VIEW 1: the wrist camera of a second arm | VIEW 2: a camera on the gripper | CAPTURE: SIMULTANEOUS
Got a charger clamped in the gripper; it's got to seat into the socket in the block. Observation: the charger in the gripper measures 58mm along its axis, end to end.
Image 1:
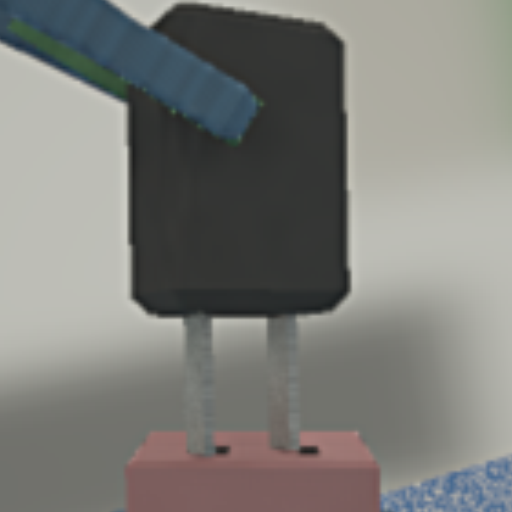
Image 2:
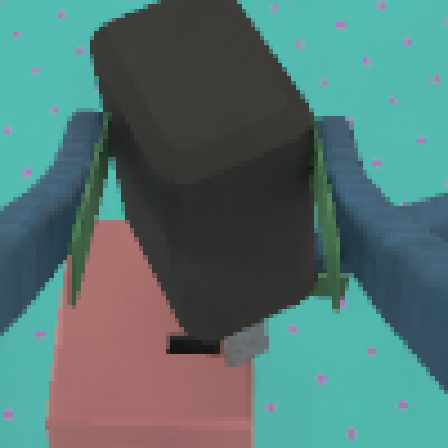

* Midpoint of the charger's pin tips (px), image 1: (243, 453)
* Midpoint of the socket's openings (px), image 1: (263, 451)
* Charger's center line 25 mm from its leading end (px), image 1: (239, 270)
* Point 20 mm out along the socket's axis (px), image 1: (263, 309)
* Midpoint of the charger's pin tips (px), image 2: (228, 321)
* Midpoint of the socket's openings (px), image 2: (195, 306)
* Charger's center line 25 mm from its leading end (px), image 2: (215, 225)
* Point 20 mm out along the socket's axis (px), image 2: (196, 227)
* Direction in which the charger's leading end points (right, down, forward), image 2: [0.08, 0.74, 0.66]
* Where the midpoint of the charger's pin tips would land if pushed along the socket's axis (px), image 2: (228, 323)
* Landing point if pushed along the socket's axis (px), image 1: (243, 457)
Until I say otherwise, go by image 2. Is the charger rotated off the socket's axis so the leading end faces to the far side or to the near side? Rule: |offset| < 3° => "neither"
neither
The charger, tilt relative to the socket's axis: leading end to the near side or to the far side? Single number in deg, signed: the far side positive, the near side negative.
1
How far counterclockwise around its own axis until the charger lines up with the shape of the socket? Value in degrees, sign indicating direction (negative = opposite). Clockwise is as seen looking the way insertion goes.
-26
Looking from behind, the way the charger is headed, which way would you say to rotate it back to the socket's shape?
Clockwise.
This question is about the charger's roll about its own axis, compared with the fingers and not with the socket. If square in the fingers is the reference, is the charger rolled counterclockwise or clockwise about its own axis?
Counterclockwise
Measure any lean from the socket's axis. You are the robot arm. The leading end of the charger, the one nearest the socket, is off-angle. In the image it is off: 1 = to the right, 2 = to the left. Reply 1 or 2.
1
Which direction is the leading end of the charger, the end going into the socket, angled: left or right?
right
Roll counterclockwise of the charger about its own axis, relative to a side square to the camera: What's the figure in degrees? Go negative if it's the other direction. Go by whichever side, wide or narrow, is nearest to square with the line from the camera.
19
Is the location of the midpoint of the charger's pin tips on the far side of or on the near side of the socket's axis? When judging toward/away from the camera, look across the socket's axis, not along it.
Near side
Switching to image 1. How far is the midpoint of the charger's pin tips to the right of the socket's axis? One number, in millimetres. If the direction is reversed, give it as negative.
-3
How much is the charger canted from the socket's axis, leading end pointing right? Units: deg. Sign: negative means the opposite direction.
1
